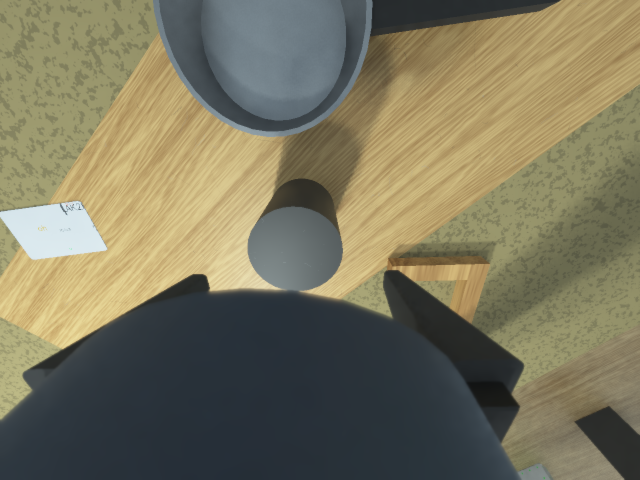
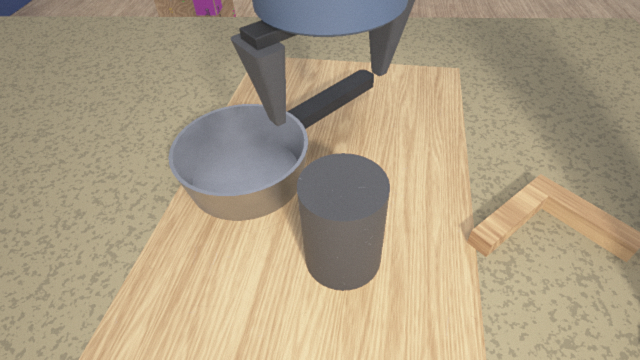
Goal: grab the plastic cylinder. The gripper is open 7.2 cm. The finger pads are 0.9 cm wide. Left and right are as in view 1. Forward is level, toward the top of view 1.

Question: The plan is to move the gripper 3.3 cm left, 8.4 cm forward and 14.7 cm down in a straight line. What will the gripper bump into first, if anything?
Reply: The pan
